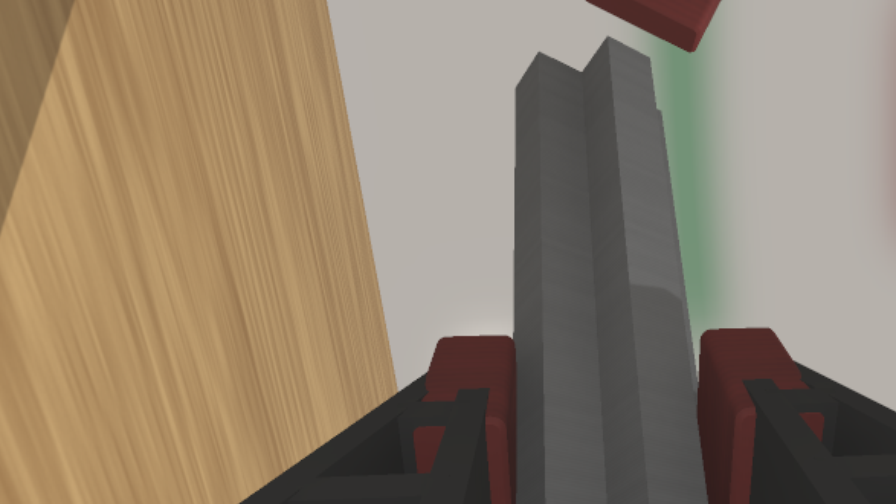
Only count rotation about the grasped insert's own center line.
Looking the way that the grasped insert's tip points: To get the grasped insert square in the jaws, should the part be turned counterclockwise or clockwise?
Counterclockwise
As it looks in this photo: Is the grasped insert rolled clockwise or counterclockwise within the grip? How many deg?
Clockwise, 31°
